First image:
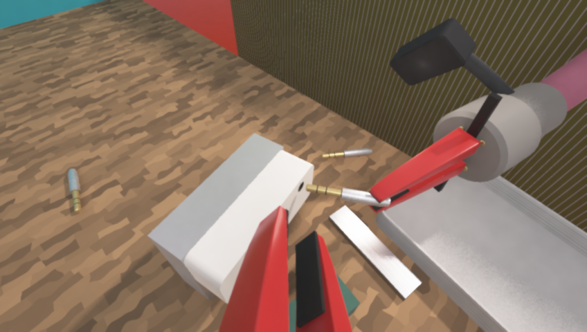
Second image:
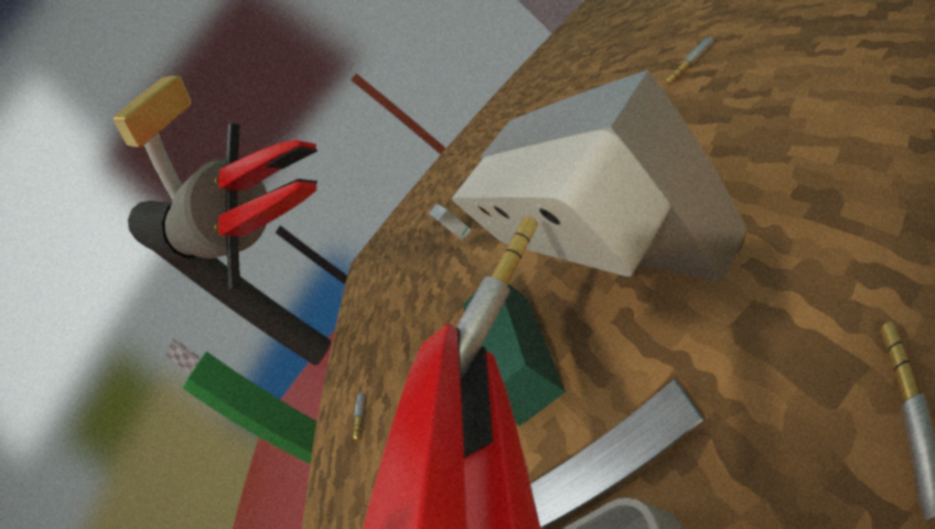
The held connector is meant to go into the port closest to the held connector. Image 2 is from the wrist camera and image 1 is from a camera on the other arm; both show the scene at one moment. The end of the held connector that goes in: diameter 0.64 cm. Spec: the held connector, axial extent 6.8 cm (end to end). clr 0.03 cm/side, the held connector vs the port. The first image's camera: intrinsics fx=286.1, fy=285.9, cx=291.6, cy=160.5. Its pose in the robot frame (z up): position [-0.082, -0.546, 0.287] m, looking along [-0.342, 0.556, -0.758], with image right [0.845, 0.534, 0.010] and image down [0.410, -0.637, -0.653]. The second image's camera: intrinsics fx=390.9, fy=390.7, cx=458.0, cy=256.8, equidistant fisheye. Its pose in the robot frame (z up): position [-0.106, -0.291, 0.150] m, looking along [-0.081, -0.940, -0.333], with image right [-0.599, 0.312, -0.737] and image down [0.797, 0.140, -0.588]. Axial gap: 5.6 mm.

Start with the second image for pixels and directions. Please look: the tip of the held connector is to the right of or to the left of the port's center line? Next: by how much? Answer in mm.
4.9 mm left
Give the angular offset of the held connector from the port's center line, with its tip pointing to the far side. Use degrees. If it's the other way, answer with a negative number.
18
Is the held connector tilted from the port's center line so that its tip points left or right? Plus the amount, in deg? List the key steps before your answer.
Tip at [531, 220]
50 mm back along its center line: [469, 335]
If it were straight, that would be at [451, 328]
The difference has a component of 18.0 px right
At about 2.91 px/mm, that's 18.0 / 2.91 = 6.2 mm
Its tail end leans asin(6.2 / 50) = 7° that way, so its tip points left
Answer: 7° left
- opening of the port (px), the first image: [301, 186]
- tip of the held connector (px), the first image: [306, 187]
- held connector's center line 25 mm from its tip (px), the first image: [335, 192]
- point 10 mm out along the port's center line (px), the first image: [311, 191]
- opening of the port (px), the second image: [549, 216]
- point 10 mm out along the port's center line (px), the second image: [535, 237]
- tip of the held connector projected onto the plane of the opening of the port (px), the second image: [539, 208]
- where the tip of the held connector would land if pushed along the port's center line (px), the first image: [300, 184]
